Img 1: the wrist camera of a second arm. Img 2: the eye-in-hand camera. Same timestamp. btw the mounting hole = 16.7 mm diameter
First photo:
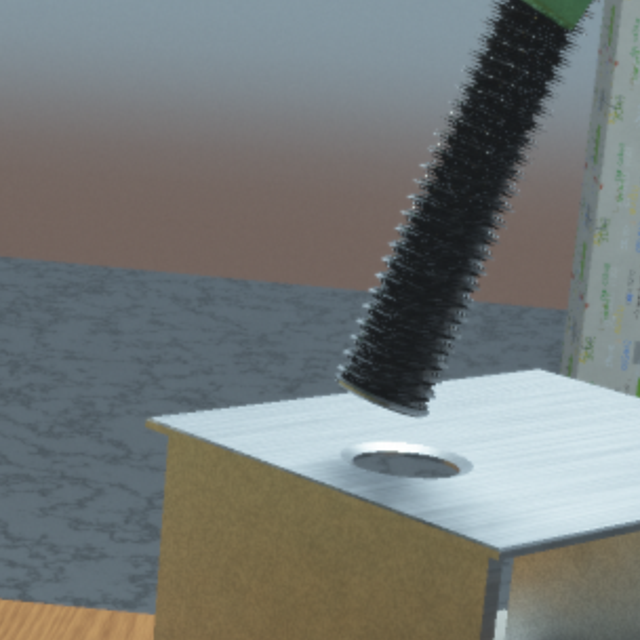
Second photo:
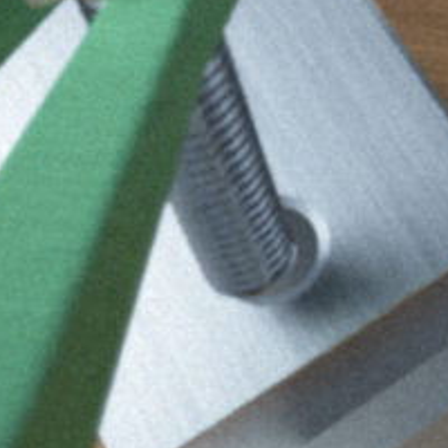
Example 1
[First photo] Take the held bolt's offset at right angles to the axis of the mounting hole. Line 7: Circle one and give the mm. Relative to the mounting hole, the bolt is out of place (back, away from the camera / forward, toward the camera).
Forward, toward the camera, 0.7 mm
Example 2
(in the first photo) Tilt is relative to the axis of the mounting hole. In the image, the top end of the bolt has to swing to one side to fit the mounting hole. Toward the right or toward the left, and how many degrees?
Toward the left, 17°
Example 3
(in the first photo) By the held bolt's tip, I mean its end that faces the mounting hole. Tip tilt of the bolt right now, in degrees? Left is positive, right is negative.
+17°
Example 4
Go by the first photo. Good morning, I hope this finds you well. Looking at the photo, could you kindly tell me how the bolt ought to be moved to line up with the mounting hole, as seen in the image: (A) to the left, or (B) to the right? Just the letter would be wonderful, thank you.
B
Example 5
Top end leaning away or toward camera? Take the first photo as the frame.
away
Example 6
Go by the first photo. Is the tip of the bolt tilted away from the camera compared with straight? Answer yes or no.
no
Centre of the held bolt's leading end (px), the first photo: [380, 398]
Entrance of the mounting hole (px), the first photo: [406, 459]
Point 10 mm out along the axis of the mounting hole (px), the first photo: [413, 397]
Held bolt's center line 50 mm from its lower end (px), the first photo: [506, 92]
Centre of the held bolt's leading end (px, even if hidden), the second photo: [250, 260]
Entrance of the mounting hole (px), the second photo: [271, 248]
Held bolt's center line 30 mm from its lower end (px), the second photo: [205, 146]
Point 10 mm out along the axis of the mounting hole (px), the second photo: [256, 231]
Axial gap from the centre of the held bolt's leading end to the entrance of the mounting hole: 9.4 mm
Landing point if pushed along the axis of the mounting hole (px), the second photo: [265, 276]
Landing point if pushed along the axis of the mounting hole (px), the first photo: [374, 457]
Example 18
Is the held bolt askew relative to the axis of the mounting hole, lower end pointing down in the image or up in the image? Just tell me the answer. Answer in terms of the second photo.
Down
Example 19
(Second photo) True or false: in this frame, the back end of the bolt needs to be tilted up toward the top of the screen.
False
